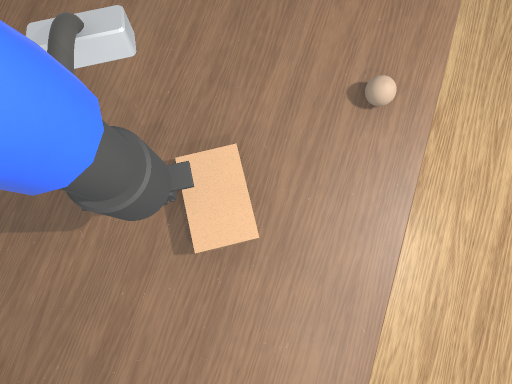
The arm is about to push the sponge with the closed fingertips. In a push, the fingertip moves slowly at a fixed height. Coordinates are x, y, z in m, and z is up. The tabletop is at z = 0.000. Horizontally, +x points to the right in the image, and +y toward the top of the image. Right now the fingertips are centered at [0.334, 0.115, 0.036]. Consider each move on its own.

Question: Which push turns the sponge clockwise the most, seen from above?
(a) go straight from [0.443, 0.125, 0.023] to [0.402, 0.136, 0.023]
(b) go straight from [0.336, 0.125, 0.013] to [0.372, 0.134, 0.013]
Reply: (b)

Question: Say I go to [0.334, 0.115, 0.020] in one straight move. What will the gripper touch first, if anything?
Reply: Nothing

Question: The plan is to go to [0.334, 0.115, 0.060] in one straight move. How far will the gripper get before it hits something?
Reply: All the way

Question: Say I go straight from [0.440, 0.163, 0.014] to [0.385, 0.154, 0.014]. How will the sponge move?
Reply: It slides, and turns counterclockwise by about 35° (seen from above).

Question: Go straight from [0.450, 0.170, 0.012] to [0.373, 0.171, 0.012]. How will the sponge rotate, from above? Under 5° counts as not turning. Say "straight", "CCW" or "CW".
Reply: CCW

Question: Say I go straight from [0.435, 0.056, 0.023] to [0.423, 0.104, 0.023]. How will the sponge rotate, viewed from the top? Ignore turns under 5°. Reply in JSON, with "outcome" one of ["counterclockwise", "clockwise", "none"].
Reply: {"outcome": "counterclockwise"}

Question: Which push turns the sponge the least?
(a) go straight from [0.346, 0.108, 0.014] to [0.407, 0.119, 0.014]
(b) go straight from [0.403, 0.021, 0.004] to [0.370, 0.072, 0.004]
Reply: (a)

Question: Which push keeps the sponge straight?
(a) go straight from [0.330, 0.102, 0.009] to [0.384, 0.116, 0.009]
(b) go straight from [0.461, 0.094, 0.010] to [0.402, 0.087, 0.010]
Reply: (a)
